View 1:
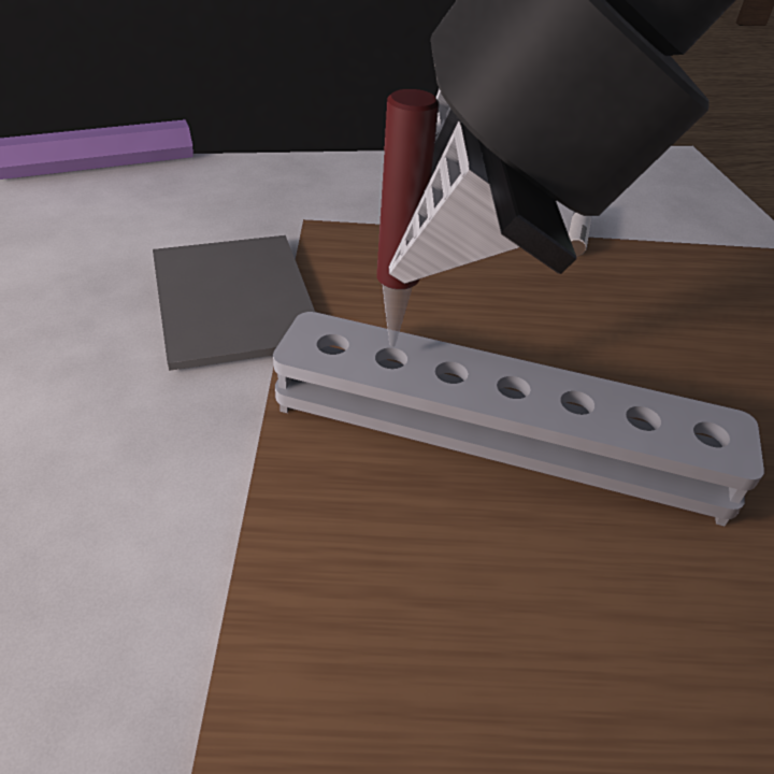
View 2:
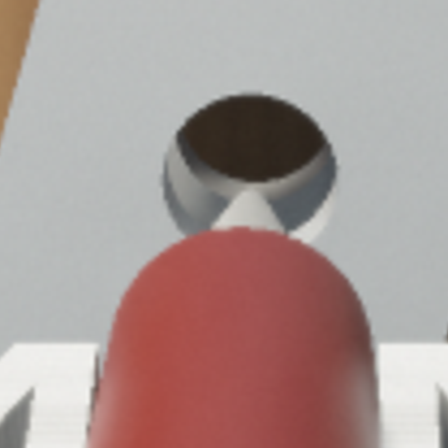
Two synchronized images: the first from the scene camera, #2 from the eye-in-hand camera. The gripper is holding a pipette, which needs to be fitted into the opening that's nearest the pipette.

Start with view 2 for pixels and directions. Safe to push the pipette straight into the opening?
Yes. It's lined up and straight, so guide it straight in.
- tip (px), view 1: (392, 344)
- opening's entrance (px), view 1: (391, 358)
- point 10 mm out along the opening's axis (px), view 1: (393, 337)
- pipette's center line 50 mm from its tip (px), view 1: (402, 222)
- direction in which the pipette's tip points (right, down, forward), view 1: [-0.06, 0.73, 0.68]
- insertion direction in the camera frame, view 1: [-0.06, 0.73, 0.68]
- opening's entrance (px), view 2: (250, 180)
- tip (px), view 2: (250, 206)
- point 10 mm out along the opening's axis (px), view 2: (247, 221)
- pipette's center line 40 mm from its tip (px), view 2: (237, 422)
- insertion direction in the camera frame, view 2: [0.00, -0.26, 0.97]
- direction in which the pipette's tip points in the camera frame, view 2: [-0.01, -0.26, 0.97]
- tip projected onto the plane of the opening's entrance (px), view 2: (252, 180)
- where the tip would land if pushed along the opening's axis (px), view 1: (391, 358)
